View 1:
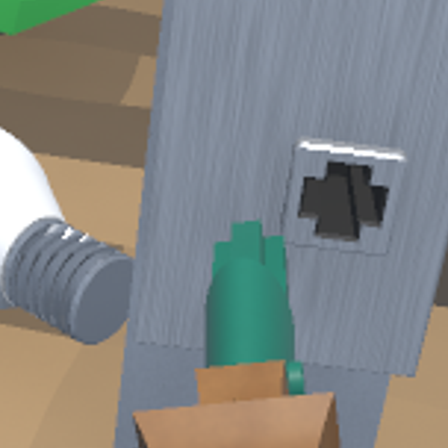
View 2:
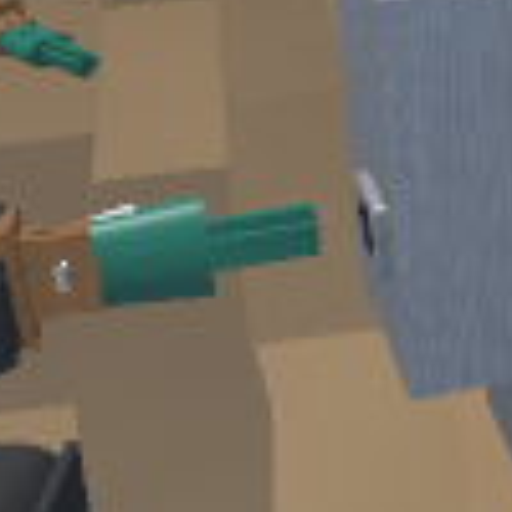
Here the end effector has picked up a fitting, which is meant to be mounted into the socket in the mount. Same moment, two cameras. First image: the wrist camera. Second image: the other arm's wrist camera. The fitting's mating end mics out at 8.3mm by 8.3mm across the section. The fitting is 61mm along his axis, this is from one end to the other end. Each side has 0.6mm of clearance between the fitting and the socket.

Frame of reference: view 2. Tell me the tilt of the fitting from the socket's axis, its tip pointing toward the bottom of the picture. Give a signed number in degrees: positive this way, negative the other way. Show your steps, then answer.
Tip at [316, 228]
50 mm back along its center line: [13, 278]
If it were straight, that would be at [13, 281]
The difference has a component of 2.6 px toward the top of the picture
At about 6.18 px/mm, that's 2.6 / 6.18 = 0.4 mm
Its rear end leans asin(0.4 / 50) = 0° that way
Answer: 0
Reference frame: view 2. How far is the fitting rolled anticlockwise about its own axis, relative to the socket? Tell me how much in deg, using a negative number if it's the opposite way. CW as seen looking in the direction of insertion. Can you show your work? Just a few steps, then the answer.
Across its tip, its midline runs from [313, 205] to [319, 250]
Matched to the socket, that would run from [314, 207] to [318, 248]
So it's rolled about 15° anticlockwise
Answer: 15
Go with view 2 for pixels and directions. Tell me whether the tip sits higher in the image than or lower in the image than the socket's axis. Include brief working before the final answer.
Tip at [316, 228], socket at [366, 227]
Gap along the axis ≈ 6.6 mm
Pushed straight in, it lands at [355, 221]
Its miss has a component of 8.0 px toward the top of the picture
Scale that way ≈ 6.07 px/mm
Offset = 8.0 / 6.07 = 1.3 mm
Answer: higher
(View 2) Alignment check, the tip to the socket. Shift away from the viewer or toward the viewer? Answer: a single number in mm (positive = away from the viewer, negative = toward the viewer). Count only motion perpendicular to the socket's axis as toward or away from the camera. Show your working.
View 2: tip at [316, 228], socket at [366, 227]
View 1: tip at [250, 251], socket at [343, 202]
Let g be the gap along the axis, d the offset away from view 2's camera, and s the offset downward in view 2
s ≈ -1.3 mm
In view 2 it looks 8.2 mm out along the axis: 0.99 g + 0.14 d = 8.2
In view 1 it looks -11.5 mm across the axis (right is positive): -0.97 d + 0.24 s = -11.5
Solving: g = 6.7 mm, d = 11.5 mm
Answer: -11.5
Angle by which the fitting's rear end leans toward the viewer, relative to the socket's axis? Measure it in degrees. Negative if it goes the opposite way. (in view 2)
0
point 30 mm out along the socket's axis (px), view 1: [359, 330]
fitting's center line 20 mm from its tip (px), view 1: [249, 338]
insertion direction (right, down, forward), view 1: [0.04, -0.48, 0.88]
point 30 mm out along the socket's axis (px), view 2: [179, 260]
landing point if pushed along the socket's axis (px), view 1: [251, 226]
